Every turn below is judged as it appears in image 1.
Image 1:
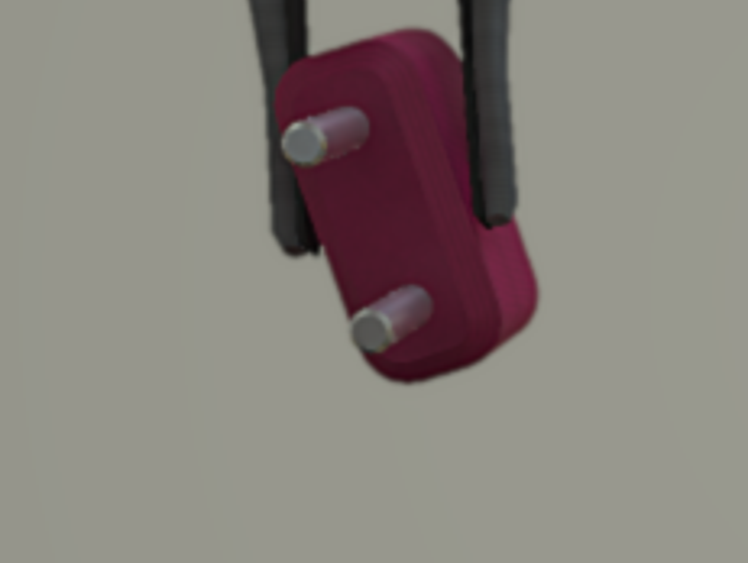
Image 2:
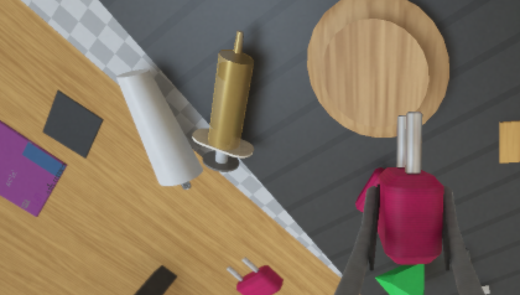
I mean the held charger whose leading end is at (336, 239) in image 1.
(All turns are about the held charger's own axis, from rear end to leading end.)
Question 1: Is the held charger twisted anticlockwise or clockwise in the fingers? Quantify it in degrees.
8.8° anticlockwise
